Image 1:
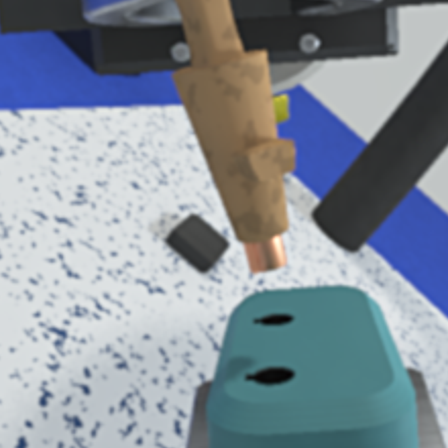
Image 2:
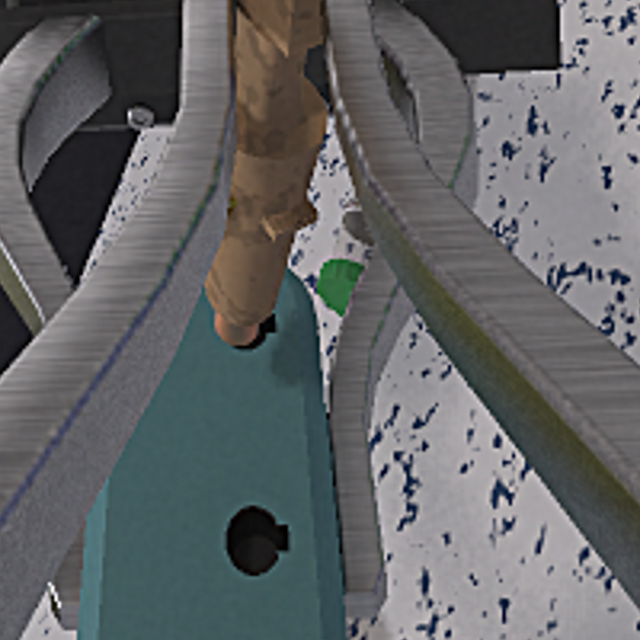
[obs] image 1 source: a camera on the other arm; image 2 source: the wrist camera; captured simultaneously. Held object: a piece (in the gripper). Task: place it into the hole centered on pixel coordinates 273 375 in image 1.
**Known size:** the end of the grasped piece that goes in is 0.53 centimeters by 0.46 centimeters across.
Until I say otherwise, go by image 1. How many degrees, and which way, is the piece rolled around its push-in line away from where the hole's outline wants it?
30.8° counterclockwise.

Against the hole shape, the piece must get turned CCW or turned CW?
CW

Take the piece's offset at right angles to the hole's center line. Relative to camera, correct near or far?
Near

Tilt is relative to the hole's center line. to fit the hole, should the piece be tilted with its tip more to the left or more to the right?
left

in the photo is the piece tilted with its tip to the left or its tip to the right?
right

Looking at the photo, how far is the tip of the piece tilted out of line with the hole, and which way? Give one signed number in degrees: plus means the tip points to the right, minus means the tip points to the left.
10.3°

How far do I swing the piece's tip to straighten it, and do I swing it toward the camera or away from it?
6.1°, toward the camera

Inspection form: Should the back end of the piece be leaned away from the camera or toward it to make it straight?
The back end should be leaned 6.1° away from the camera.

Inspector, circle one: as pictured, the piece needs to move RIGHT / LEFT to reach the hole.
Left

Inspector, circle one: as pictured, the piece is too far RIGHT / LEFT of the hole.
Right
